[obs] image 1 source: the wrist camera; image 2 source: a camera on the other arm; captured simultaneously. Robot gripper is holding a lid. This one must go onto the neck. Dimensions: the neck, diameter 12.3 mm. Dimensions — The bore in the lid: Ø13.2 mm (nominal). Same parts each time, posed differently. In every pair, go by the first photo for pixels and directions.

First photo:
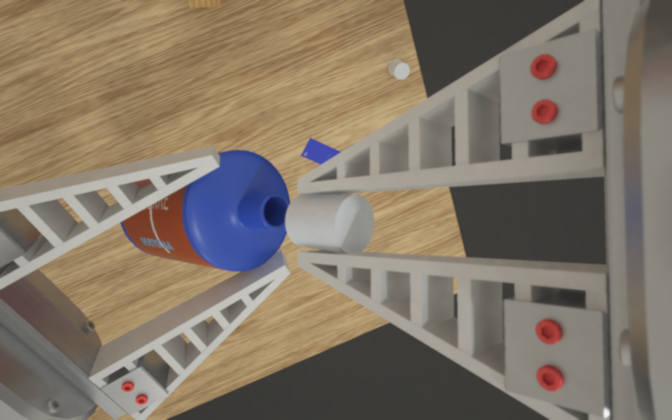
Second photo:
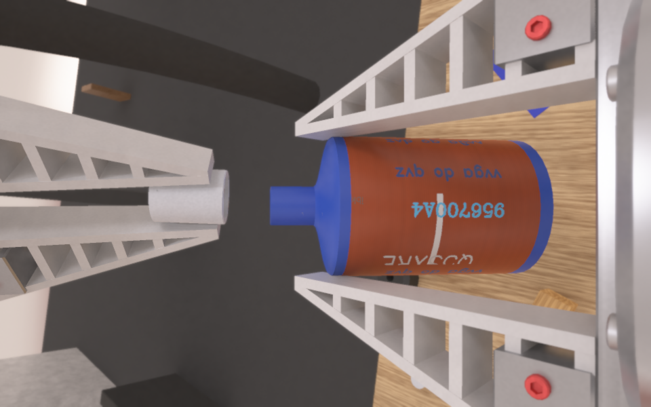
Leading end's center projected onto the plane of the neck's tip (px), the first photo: x=278, y=218

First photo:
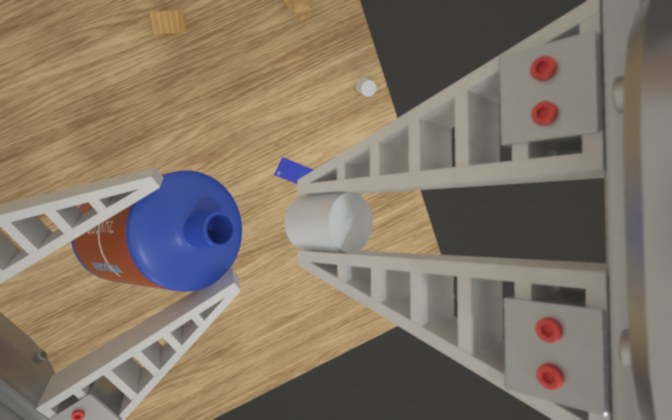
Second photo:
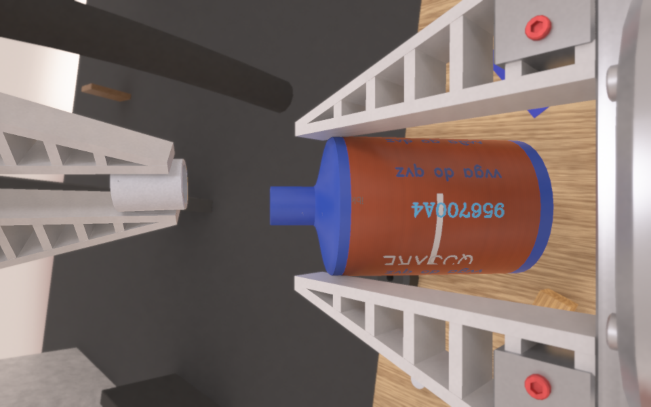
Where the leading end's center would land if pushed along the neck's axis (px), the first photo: x=251, y=225

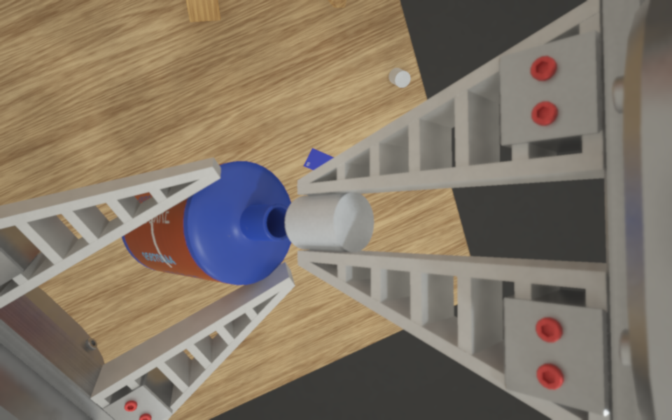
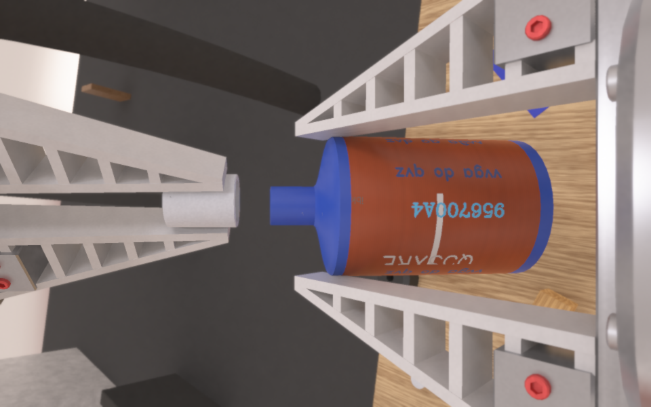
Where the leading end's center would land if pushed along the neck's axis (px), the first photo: x=284, y=222

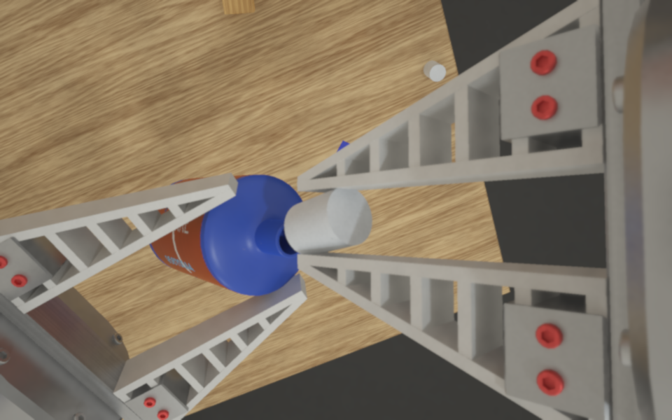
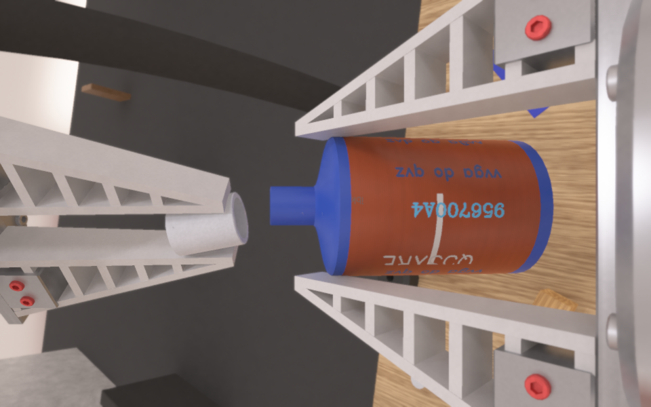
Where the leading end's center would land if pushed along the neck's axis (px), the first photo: x=289, y=227

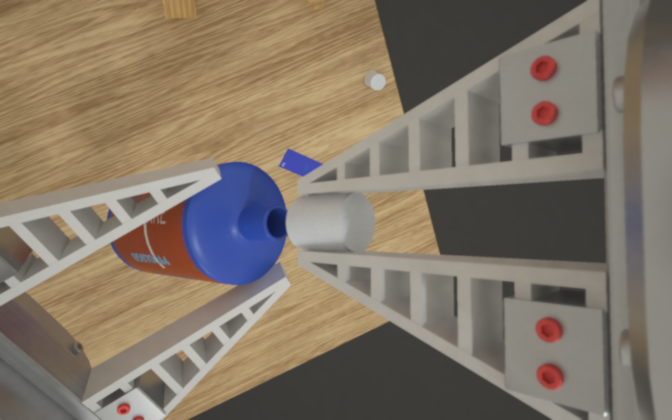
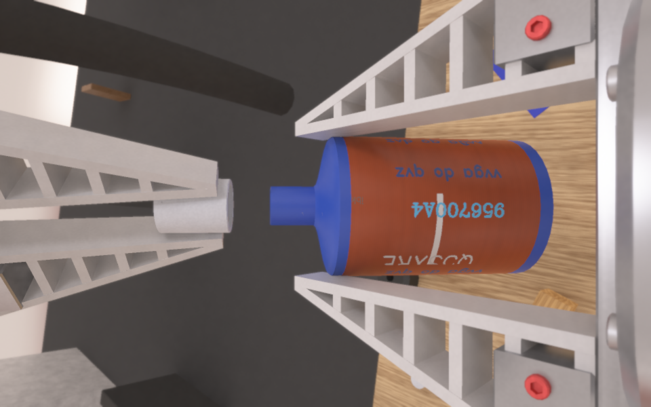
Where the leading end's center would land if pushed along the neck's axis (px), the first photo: x=278, y=222
